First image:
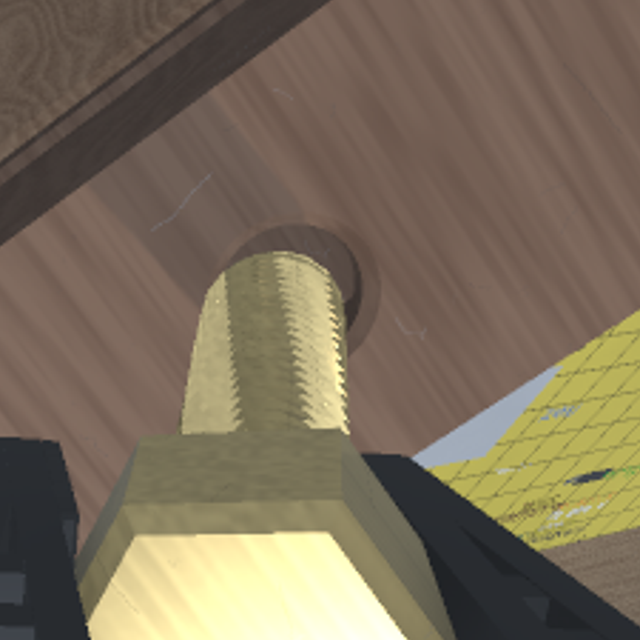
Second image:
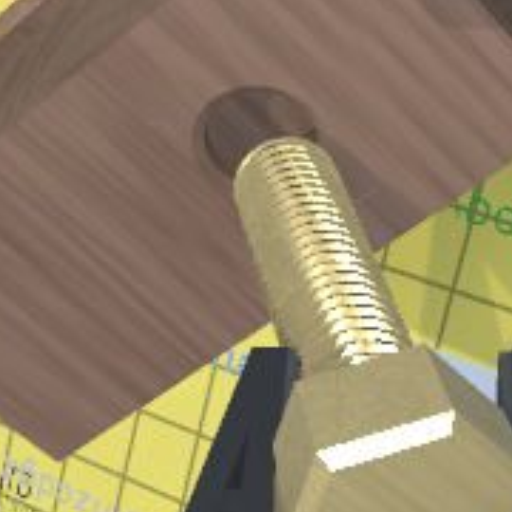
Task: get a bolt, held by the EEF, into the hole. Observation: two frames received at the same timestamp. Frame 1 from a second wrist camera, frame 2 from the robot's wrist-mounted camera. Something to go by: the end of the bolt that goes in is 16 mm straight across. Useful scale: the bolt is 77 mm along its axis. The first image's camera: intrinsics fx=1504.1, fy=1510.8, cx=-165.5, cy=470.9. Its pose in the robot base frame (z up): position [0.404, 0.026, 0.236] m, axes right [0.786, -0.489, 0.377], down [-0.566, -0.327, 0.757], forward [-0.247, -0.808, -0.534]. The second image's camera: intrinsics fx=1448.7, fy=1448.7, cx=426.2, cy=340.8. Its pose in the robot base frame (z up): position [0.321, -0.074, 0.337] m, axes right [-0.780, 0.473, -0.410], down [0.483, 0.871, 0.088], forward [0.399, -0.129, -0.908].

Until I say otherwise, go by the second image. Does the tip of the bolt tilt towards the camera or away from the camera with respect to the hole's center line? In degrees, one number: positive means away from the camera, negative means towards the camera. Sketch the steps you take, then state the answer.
Tip at [285, 182]
50 mm back along its center line: [356, 378]
If it were straight, that would be at [257, 414]
The difference has a component of 38.8 px towards the camera
At about 6.16 px/mm, that's 38.8 / 6.16 = 6.3 mm
Its rear end leans asin(6.3 / 50) = 7° that way, so its tip points away from the camera
Answer: +7
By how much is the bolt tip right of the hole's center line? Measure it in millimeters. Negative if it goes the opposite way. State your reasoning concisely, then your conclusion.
Tip at [285, 182], hole at [260, 146]
Gap along the axis ≈ 9.4 mm
Pushed straight in, it lands at [289, 147]
Its miss has a component of 29.5 px right
Scale that way ≈ 6.62 px/mm
Offset = 29.5 / 6.62 = 4.5 mm
Answer: +4.5
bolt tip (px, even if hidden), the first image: [273, 316]
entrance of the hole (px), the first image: [292, 298]
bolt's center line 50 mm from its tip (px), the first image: [255, 505]
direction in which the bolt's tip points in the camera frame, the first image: [0.28, -0.41, 0.87]
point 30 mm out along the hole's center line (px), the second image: [242, 265]
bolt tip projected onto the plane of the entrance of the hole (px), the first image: [255, 296]
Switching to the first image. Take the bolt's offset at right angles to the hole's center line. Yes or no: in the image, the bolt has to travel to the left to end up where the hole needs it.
No
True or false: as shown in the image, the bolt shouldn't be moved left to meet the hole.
True
